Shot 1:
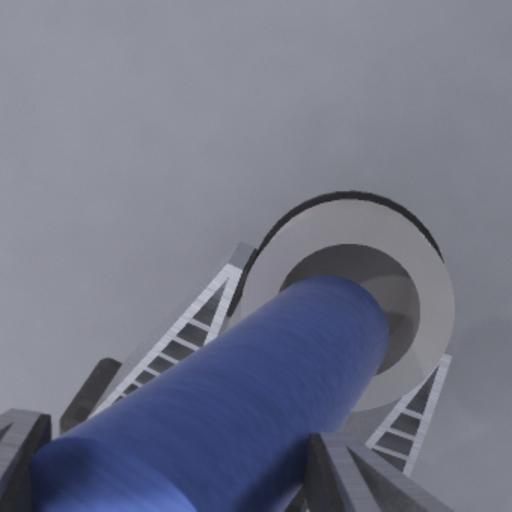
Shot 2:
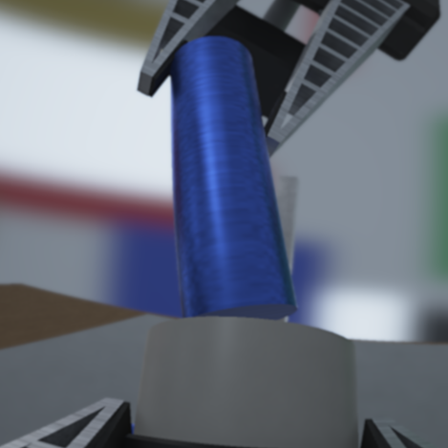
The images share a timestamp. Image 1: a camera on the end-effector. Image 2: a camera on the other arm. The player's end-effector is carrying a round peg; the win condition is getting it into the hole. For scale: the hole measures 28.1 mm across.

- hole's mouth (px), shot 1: (347, 314)
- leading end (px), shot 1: (327, 333)
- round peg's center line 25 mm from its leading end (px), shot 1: (278, 385)
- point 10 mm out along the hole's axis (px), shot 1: (347, 329)
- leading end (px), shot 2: (240, 318)
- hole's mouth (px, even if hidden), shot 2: (251, 351)
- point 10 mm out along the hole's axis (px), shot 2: (254, 304)
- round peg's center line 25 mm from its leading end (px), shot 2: (225, 205)
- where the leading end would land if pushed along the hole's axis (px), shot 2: (238, 345)
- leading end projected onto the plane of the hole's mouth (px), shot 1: (329, 324)
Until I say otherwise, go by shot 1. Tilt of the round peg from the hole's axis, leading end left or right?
right
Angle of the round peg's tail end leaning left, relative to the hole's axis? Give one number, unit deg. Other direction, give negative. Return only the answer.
15
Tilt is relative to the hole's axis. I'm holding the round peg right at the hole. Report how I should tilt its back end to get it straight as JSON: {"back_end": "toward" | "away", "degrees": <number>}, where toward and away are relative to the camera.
{"back_end": "toward", "degrees": 3}
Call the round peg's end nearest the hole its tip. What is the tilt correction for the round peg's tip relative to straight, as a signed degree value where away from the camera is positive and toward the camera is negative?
+3°
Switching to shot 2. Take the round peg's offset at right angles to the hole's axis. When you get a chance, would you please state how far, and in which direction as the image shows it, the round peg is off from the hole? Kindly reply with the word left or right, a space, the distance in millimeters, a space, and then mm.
left 2.5 mm
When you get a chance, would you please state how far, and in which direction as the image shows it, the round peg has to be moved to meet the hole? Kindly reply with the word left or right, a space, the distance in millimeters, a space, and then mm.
right 2.5 mm
